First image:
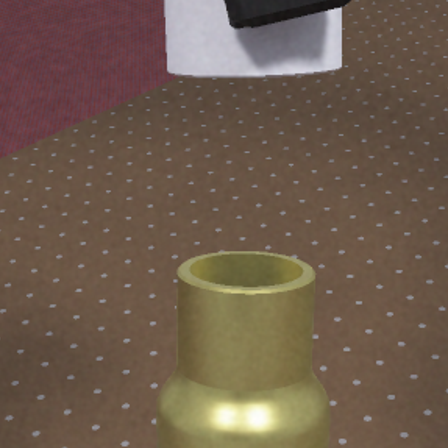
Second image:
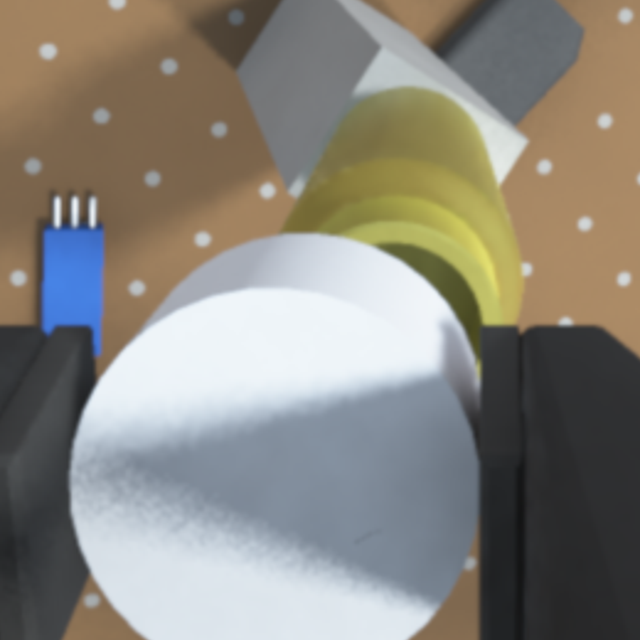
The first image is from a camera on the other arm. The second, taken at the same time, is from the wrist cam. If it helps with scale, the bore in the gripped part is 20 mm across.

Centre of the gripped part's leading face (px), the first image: [254, 70]
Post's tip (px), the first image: [246, 269]
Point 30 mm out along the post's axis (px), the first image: [251, 40]
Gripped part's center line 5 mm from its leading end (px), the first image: [253, 31]
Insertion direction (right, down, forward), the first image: [-0.01, 0.95, 0.30]
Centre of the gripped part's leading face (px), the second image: [306, 404]
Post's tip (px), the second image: [391, 333]
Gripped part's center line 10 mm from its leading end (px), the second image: [285, 460]
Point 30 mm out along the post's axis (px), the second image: [379, 451]
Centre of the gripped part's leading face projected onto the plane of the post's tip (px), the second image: [331, 312]
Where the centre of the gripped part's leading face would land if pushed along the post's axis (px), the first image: [250, 258]

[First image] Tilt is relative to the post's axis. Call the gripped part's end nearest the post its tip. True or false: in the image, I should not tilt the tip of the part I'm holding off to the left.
False

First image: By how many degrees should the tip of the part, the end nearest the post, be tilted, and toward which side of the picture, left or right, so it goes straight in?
3° to the left

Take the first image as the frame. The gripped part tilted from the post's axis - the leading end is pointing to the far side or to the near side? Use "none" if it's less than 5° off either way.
none

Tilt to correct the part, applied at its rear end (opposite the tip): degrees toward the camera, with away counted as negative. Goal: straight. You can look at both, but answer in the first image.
2°

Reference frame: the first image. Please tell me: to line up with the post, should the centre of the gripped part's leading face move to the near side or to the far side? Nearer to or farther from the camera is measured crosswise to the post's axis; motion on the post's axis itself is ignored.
Near side

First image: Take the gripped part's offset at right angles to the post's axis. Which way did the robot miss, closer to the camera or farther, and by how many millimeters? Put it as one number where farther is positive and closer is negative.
+5 mm
